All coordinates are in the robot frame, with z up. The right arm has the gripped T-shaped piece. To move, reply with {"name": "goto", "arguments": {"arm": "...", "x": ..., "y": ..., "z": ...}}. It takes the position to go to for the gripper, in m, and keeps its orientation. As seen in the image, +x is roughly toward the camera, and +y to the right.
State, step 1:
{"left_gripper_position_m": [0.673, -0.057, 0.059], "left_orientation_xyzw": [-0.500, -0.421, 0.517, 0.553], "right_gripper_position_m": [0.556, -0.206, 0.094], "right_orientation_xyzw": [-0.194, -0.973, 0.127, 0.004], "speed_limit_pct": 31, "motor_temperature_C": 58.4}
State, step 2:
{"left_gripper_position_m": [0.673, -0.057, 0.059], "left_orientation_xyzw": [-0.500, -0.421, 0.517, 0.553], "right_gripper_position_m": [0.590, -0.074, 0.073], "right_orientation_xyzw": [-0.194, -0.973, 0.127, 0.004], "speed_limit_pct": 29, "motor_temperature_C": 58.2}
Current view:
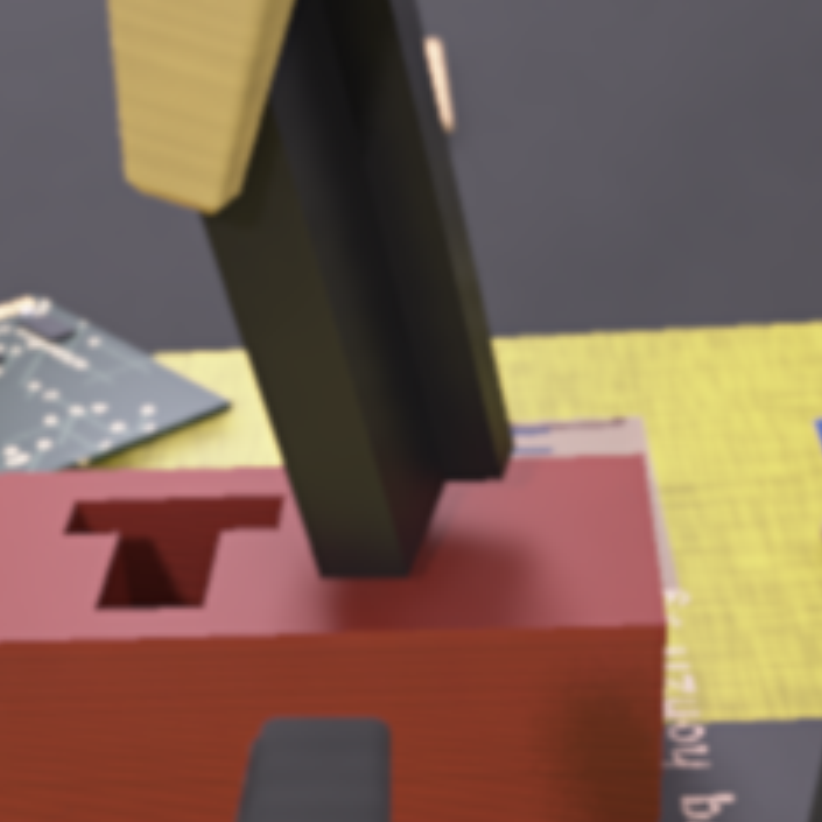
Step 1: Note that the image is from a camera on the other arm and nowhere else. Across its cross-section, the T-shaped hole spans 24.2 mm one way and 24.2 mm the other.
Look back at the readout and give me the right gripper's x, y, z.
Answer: [0.590, -0.074, 0.073]
